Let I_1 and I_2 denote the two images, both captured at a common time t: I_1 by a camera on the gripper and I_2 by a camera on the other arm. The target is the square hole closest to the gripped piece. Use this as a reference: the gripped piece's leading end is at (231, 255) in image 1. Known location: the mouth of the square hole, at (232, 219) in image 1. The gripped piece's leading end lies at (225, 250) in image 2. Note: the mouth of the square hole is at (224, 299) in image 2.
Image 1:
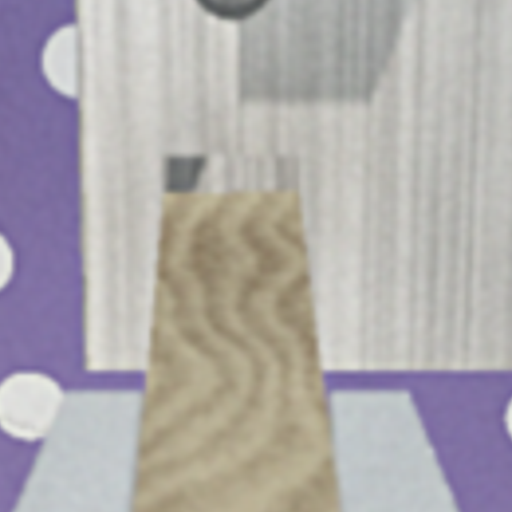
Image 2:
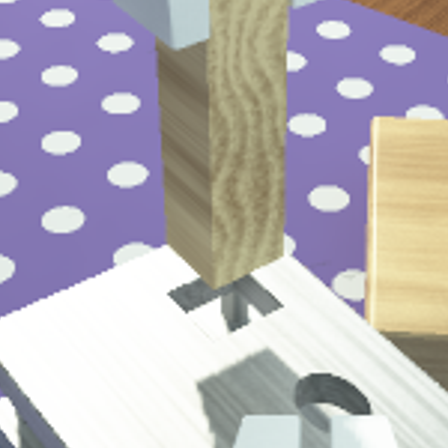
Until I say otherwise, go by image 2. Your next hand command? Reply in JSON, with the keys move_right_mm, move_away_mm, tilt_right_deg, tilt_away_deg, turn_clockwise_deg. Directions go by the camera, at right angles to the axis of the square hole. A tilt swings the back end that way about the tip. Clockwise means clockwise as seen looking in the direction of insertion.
{"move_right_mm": -0.1, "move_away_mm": 0.1, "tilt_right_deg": 0, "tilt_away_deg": 0, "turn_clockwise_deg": 0}

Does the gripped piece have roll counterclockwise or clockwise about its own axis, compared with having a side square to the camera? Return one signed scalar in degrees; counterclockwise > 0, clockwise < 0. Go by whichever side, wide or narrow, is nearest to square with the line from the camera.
34
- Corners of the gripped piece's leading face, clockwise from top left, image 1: (162, 192), (299, 191), (298, 317), (164, 318)
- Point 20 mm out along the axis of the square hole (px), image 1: (231, 296)
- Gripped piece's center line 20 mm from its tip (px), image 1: (232, 342)
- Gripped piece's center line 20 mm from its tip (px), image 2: (223, 148)
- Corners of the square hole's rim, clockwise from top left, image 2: (166, 293), (235, 261), (283, 306), (213, 340)
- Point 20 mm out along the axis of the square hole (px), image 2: (223, 202)
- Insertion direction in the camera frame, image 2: [-0.03, 0.81, 0.59]
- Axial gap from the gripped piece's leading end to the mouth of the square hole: 10 mm
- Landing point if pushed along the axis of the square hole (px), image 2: (225, 299)
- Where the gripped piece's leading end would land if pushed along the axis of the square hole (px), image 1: (231, 217)
